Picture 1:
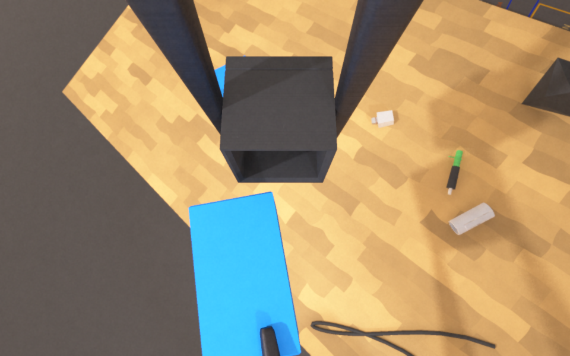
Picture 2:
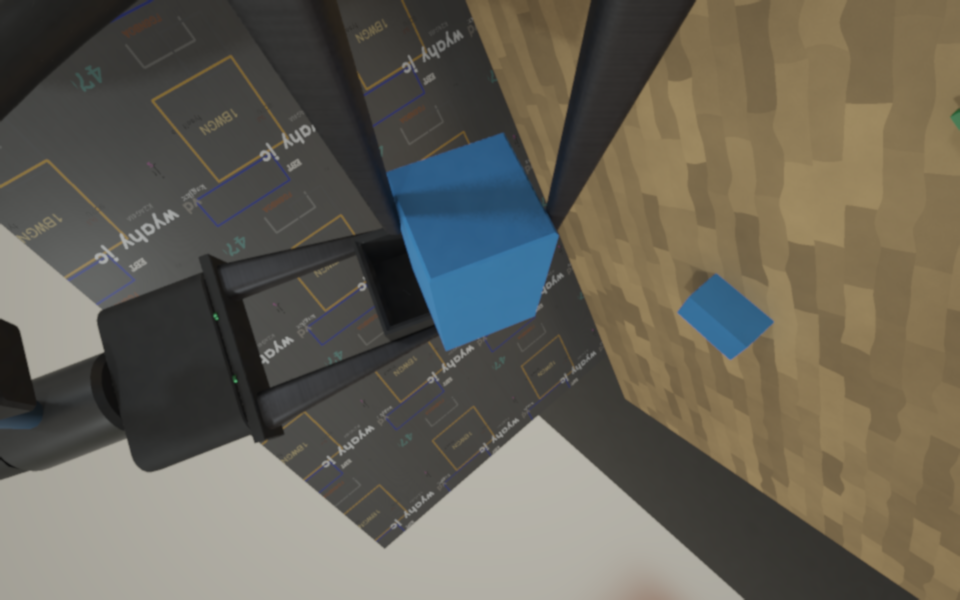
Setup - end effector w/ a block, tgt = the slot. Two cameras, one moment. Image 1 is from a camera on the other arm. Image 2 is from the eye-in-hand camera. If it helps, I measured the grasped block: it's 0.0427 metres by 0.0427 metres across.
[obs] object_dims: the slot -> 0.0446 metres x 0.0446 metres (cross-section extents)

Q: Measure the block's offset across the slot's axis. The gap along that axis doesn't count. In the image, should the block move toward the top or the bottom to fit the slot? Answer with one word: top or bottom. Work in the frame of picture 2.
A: top

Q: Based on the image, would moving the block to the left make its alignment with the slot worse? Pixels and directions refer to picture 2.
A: No

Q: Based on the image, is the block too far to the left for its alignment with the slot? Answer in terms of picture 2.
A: No

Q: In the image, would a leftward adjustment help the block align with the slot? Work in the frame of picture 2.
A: Yes

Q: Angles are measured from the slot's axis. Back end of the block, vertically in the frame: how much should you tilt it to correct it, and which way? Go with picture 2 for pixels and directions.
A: 10°, down

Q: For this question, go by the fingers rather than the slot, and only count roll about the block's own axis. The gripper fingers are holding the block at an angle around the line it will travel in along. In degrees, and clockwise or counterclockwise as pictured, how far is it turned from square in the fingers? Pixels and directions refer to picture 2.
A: 22 degrees, counterclockwise

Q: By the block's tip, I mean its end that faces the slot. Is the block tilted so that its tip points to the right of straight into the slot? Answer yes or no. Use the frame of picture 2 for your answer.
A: yes

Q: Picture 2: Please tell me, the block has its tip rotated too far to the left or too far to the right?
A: Too far to the right.
